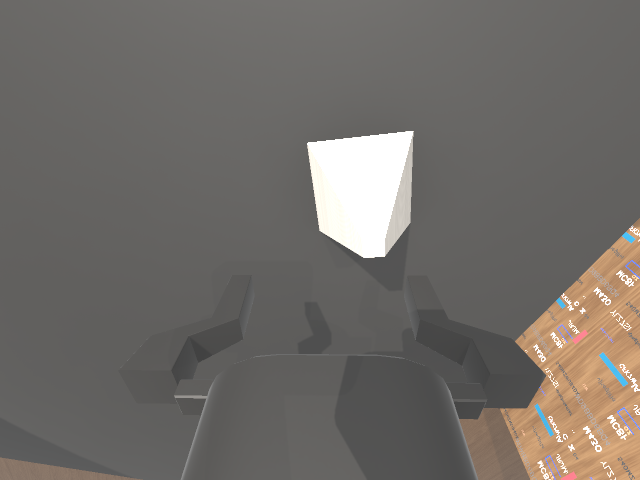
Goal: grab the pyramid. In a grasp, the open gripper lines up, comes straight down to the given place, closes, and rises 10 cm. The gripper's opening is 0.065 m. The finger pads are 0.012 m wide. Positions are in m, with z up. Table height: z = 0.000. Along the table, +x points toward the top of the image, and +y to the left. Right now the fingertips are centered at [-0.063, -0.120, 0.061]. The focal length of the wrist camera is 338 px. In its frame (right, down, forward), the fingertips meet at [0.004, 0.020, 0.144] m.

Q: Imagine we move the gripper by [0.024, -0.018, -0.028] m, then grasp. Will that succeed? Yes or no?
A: Yes

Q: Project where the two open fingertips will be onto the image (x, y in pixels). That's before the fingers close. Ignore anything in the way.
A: [297, 206] and [440, 205]

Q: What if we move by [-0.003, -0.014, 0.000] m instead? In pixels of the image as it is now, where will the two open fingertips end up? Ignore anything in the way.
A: [286, 291] and [437, 291]

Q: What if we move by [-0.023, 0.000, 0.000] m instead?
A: [258, 322] and [398, 323]
